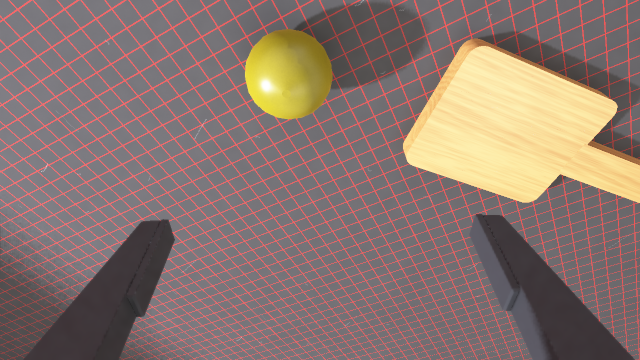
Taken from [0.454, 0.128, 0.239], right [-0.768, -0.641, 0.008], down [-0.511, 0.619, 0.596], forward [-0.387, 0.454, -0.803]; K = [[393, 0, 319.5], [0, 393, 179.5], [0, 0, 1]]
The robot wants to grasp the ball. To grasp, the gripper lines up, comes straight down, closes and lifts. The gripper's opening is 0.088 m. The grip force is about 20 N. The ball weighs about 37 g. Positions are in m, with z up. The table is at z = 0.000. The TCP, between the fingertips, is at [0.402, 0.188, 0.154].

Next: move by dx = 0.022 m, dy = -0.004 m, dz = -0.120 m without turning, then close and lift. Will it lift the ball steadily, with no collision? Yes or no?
No

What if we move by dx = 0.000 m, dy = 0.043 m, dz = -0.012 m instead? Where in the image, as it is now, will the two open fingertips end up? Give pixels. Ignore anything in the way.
[127, 271] and [365, 267]

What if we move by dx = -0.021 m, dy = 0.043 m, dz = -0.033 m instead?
[192, 254] and [396, 250]

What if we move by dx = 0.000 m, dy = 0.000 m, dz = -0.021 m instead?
[190, 186] and [452, 181]
